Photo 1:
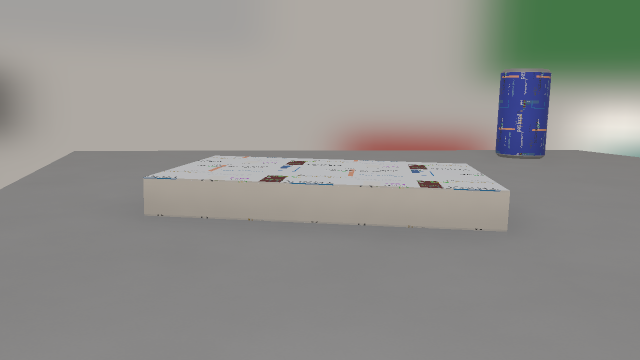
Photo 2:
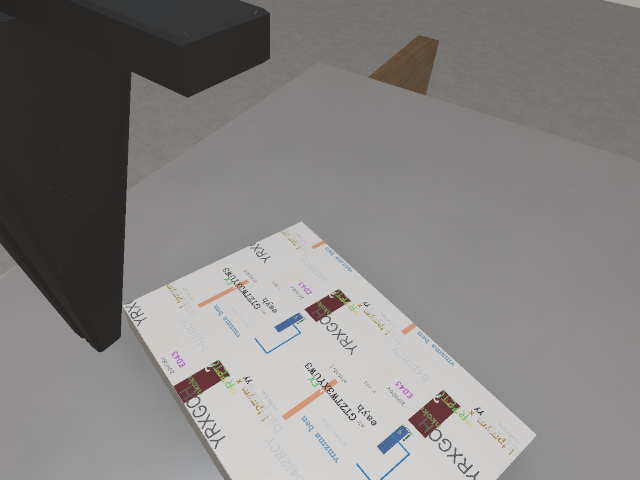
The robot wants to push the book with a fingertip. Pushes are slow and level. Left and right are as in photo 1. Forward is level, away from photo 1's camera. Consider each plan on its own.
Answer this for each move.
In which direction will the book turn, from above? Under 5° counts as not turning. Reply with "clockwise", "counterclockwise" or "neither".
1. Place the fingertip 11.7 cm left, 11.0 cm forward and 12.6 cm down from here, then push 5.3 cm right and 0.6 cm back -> neither
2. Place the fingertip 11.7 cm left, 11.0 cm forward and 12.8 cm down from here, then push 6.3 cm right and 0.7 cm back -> neither
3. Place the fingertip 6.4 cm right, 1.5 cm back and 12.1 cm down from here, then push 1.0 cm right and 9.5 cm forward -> counterclockwise
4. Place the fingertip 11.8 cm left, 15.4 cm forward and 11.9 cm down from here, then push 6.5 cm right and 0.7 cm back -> clockwise
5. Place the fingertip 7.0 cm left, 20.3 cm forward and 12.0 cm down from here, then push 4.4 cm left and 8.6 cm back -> counterclockwise
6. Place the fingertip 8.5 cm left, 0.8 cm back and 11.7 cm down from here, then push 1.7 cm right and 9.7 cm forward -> clockwise
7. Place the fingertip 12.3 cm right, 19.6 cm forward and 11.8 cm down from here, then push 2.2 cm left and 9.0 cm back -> clockwise
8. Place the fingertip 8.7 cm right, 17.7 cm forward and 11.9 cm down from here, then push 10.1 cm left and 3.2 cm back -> counterclockwise
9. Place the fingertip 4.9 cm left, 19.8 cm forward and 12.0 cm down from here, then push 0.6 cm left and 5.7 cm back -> counterclockwise
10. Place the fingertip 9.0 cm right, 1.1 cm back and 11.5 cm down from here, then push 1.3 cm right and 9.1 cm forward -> counterclockwise
